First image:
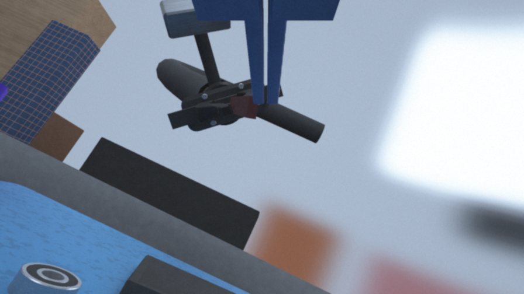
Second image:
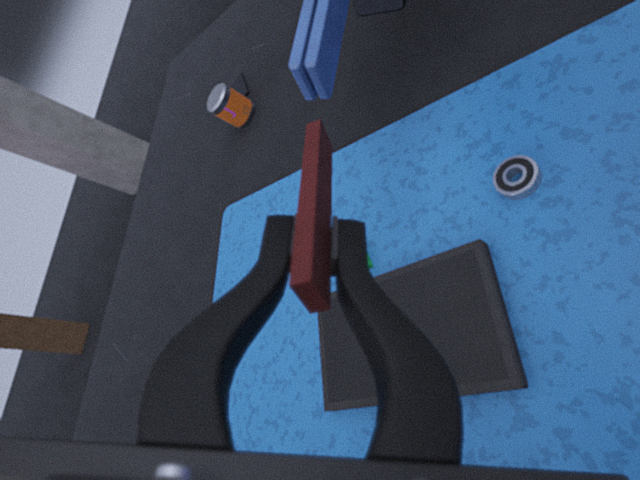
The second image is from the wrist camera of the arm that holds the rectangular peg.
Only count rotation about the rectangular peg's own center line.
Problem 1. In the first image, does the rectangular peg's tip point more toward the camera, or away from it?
Toward
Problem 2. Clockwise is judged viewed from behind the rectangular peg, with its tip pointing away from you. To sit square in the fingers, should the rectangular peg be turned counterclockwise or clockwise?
Clockwise
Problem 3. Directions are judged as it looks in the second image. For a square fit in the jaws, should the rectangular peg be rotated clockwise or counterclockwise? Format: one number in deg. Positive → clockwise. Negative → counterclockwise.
+26
